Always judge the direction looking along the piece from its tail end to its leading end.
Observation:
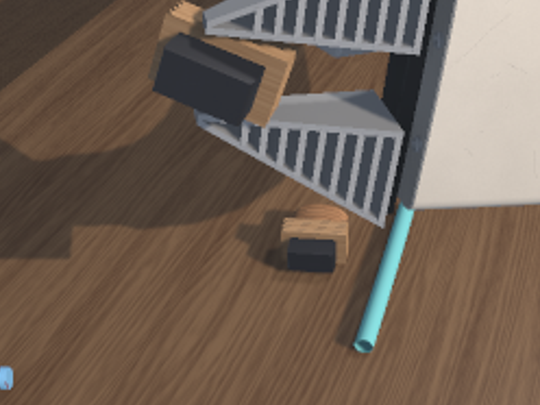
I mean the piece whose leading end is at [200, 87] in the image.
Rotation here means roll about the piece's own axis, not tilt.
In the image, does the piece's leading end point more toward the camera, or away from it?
toward
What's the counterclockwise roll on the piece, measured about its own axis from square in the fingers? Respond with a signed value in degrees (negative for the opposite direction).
11
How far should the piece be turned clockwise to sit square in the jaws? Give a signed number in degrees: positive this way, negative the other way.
11
